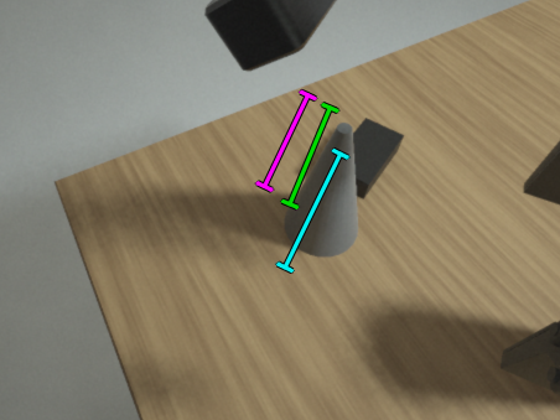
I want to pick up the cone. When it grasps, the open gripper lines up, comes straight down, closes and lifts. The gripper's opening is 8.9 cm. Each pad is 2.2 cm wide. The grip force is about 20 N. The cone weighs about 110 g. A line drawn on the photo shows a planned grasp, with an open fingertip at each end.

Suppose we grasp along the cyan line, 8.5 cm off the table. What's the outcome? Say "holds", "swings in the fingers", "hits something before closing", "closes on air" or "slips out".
hits something before closing
